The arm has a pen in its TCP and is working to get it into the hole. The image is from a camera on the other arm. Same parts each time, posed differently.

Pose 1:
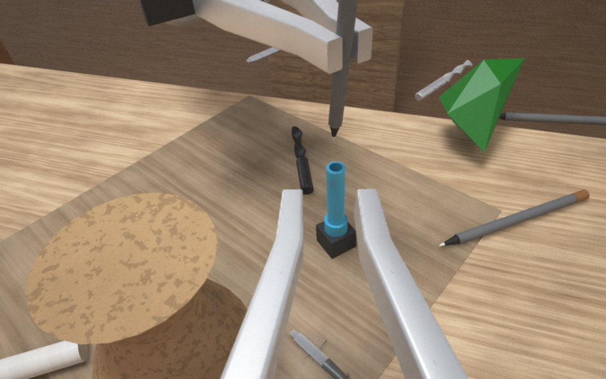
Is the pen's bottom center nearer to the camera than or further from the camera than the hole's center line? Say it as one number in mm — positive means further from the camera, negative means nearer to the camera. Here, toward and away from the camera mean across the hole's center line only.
1.1
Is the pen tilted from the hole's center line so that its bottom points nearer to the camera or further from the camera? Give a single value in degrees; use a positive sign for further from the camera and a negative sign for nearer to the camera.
15
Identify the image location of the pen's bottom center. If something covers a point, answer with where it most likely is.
(333,139)
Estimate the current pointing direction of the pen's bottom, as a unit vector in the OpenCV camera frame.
[-0.01, 0.52, 0.85]

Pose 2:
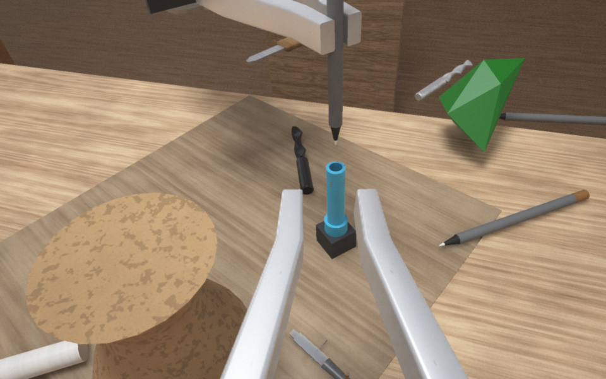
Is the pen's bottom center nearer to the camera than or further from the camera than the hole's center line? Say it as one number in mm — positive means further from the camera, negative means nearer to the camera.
0.0
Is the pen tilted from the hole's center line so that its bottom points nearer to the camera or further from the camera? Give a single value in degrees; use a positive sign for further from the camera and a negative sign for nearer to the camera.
0
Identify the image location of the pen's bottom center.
(335,144)
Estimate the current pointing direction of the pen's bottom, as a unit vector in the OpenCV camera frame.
[0.06, 0.72, 0.69]

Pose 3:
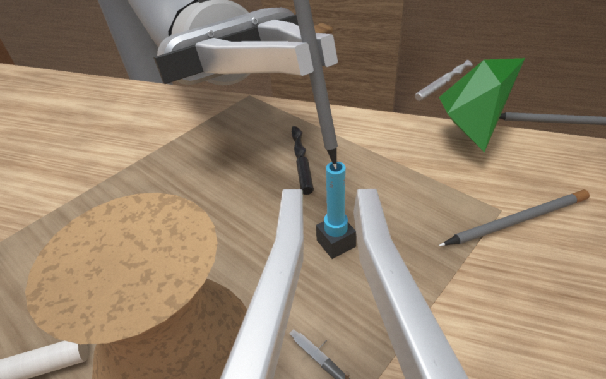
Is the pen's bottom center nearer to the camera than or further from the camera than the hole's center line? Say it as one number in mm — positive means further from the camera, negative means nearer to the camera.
-4.5
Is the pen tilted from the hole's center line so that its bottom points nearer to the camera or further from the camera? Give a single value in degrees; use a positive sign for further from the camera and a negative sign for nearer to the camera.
-15
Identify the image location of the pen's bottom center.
(335,168)
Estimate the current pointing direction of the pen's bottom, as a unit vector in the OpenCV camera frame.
[0.22, 0.86, 0.46]

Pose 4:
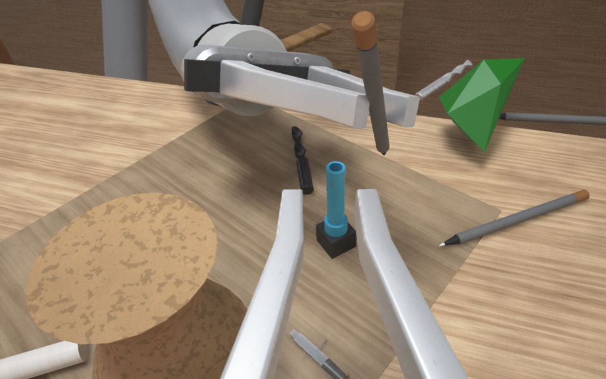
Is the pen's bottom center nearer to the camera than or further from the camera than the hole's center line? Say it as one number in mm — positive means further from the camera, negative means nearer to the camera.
10.6
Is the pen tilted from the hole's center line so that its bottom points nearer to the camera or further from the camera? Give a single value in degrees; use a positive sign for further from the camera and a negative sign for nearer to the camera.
31
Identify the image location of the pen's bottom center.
(384,155)
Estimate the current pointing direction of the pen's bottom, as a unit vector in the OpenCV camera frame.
[0.23, 0.27, 0.93]

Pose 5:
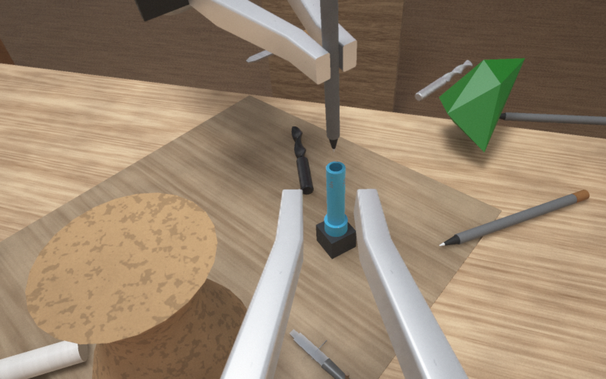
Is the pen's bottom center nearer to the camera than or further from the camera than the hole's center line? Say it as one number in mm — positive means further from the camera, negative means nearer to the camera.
4.5
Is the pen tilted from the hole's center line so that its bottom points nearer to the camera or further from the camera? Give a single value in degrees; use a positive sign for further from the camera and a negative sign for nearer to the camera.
10
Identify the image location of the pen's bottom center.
(333,151)
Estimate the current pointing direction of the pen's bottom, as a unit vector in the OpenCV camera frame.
[0.08, 0.59, 0.81]

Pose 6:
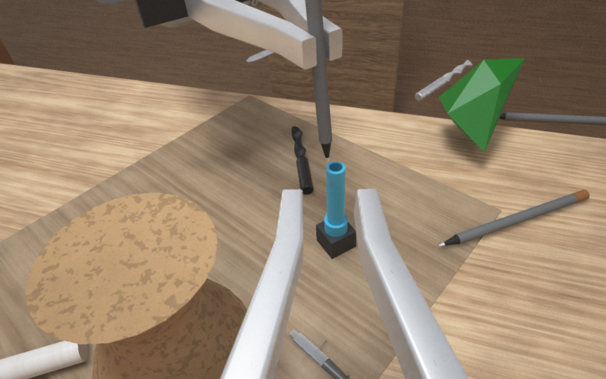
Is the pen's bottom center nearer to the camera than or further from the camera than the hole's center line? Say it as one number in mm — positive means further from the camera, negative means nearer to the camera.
-3.7
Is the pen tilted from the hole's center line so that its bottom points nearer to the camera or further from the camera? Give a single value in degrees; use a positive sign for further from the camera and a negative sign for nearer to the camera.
-8
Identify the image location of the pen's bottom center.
(327,162)
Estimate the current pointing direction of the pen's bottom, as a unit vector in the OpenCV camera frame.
[0.11, 0.81, 0.57]

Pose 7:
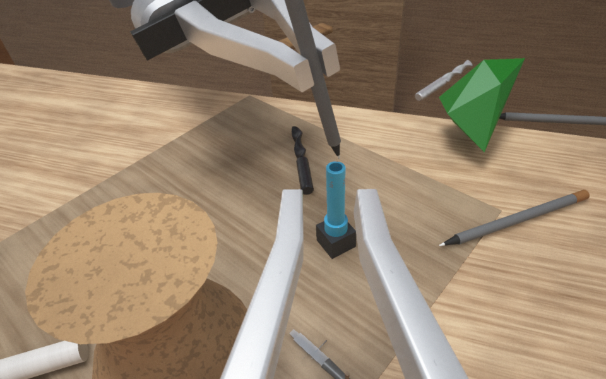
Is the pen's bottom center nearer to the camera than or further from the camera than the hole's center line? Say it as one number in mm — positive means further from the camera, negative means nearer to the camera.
0.5
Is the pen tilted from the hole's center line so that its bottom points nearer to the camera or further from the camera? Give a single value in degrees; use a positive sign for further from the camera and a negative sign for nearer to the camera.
8
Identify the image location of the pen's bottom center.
(339,158)
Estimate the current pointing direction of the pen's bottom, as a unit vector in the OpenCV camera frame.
[0.25, 0.61, 0.75]

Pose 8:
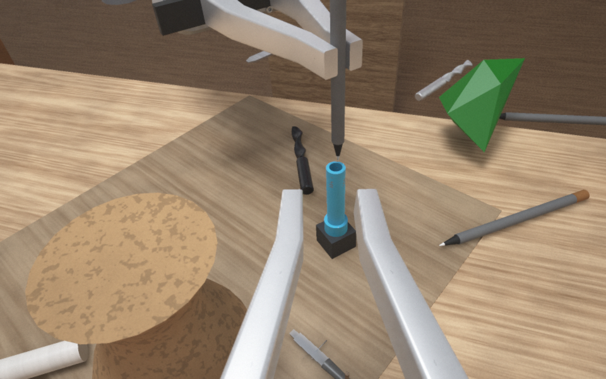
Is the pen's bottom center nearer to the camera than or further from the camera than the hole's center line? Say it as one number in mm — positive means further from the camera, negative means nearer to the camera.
4.9
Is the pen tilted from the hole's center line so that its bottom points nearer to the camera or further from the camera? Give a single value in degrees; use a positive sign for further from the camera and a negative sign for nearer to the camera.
0
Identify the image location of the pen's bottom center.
(337,159)
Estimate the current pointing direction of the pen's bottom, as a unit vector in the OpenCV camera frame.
[0.06, 0.72, 0.69]
